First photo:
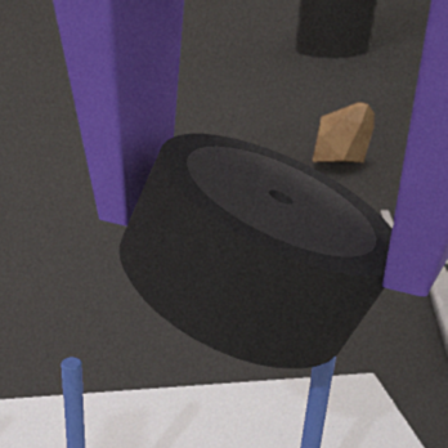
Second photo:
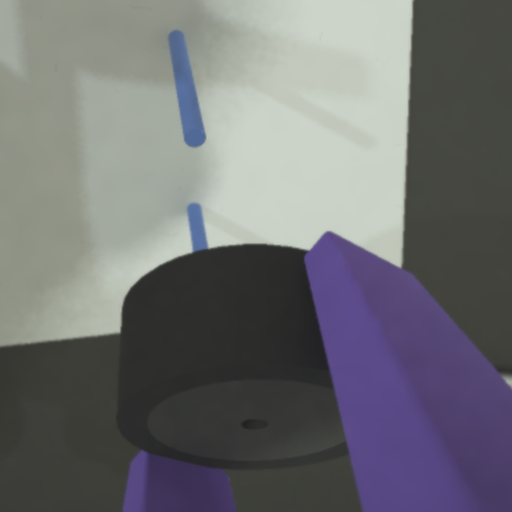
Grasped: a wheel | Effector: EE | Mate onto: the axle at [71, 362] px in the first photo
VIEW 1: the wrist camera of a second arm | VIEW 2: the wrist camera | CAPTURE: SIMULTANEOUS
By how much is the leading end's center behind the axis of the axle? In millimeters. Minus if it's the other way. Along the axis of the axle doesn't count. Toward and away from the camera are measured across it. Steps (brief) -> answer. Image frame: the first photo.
The first photo: leading end at [228, 289], axle at [71, 362]
The second photo: leading end at [245, 309], axle at [195, 138]
Let g be the gap along the axis, d the offset away from the first photo's camera, and s the offset to the right in the first photo
s ≈ 25.8 mm
In the first photo it looks 10.7 mm out along the axis: 0.81 g + 0.58 d - 0.07 s = 10.7
In the second photo it looks 2.9 mm across the axis (right is positive): 0.97 d - 0.23 s = 2.9
Solving: g = 8.9 mm, d = 9.1 mm
Final answer: 9.1

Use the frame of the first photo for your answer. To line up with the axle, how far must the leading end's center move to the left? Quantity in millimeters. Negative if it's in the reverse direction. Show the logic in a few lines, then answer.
Leading end at [228, 289], axle at [71, 362]
Gap along the axis ≈ 9.0 mm
Pushed straight on, it lands at [225, 334]
Its miss has a component of 153.8 px to the right
Scale that way ≈ 5.96 px/mm
Offset = 153.8 / 5.96 = 25.8 mm
Final answer: 25.8

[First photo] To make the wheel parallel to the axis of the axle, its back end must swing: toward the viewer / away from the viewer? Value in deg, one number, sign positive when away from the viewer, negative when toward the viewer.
2

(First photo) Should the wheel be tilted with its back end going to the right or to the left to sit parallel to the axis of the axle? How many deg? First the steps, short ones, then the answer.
Leading end at [228, 289]
10 mm back along its center line: [256, 240]
If it were straight, that would be at [232, 235]
The difference has a component of 23.7 px to the right
At about 6.48 px/mm, that's 23.7 / 6.48 = 3.7 mm
Its back end leans asin(3.7 / 10) = 22° that way, so its leading end points to the left
Final answer: Left, 22°
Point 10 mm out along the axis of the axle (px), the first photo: [68, 312]
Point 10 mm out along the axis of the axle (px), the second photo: [201, 170]
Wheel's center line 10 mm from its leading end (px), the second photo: [250, 369]
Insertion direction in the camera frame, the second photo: [-0.04, -0.44, 0.90]
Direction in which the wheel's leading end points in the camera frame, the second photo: [0.01, -0.74, 0.68]
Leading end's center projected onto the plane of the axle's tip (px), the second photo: [237, 274]

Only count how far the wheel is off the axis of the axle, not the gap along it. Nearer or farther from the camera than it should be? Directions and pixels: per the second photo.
farther

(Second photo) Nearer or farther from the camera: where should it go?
nearer
